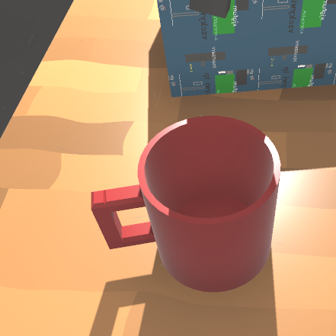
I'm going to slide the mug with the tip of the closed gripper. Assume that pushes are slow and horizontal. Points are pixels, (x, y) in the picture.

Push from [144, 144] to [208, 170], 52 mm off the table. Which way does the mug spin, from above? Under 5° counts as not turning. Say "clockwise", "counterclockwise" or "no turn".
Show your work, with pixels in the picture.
In the picture, it goes mostly right.
The center of mass is at [202, 214]. Projected to the push's height, it's at [200, 194].
The push's line passes above the center of mass.
Pushing right, above the center of mass, turns it clockwise.
Answer: clockwise
